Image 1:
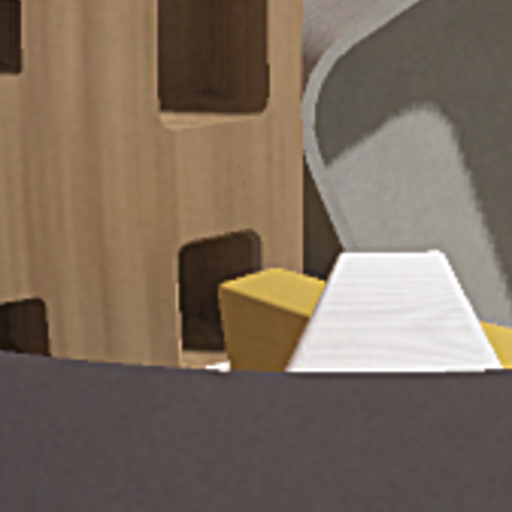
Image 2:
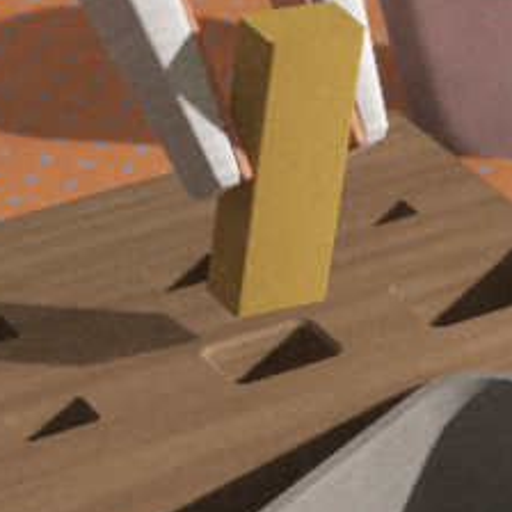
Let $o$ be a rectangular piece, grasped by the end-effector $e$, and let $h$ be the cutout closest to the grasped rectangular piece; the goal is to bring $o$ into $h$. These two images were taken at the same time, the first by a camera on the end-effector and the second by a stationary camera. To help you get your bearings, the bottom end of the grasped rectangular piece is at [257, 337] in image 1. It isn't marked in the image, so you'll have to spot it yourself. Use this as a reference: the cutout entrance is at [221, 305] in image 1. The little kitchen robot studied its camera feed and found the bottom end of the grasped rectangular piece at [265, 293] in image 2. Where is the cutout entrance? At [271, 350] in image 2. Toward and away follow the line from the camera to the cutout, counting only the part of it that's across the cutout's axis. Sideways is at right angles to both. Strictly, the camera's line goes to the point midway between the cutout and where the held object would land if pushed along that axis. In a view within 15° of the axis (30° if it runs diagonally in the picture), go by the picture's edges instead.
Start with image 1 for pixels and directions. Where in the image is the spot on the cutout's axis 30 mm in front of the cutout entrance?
[355, 390]

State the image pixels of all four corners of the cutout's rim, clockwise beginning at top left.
[179, 249], [256, 233], [259, 356], [186, 376]

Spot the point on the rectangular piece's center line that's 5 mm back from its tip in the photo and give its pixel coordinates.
[281, 346]

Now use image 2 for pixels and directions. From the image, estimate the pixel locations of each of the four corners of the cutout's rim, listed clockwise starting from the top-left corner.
[202, 350], [304, 318], [341, 351], [237, 383]

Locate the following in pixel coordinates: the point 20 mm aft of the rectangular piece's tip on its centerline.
[280, 186]

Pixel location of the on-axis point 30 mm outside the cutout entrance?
[267, 190]

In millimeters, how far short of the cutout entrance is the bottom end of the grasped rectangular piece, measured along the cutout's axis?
10.6 mm

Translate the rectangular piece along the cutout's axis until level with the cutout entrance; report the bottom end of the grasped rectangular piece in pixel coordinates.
[267, 348]

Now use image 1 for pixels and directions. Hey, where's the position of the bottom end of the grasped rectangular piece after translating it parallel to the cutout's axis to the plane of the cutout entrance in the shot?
[215, 309]

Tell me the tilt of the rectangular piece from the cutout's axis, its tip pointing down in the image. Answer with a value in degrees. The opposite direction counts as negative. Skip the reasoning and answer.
+8

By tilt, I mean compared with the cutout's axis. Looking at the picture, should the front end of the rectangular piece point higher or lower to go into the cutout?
higher

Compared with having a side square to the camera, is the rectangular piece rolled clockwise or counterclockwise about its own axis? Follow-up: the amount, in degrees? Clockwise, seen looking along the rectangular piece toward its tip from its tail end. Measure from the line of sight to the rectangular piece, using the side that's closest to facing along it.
35° counterclockwise

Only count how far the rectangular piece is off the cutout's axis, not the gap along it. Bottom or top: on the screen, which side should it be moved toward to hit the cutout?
top

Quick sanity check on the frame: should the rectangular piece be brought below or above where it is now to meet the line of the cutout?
Above

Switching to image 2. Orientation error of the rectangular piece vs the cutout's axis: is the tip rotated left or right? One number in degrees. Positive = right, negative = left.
-8
